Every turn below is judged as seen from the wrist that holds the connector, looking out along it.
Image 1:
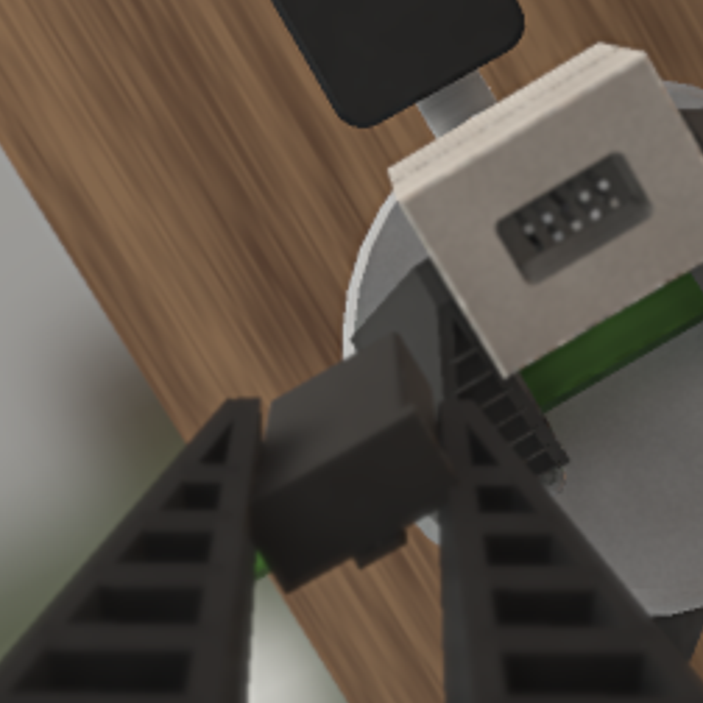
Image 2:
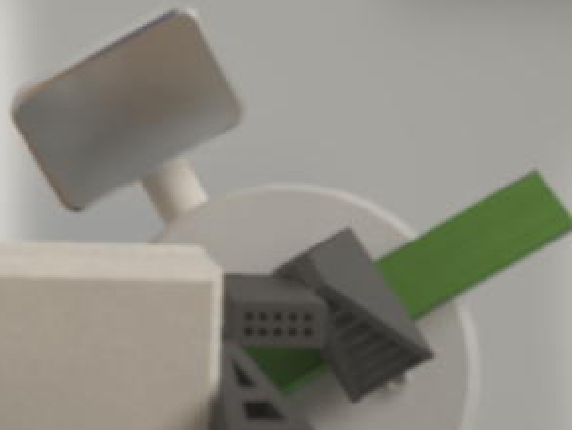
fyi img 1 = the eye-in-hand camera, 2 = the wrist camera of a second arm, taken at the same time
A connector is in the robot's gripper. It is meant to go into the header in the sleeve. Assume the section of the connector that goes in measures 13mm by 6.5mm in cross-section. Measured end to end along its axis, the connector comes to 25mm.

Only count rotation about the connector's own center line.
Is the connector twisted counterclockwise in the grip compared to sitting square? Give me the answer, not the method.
Yes
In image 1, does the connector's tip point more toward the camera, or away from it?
Away
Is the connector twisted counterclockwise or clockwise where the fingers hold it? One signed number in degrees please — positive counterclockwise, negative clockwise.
31
